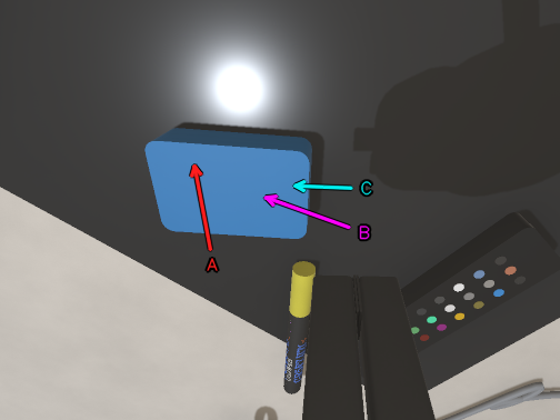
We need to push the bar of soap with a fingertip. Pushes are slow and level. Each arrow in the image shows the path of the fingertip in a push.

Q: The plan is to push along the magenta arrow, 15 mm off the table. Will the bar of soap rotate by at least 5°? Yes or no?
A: No
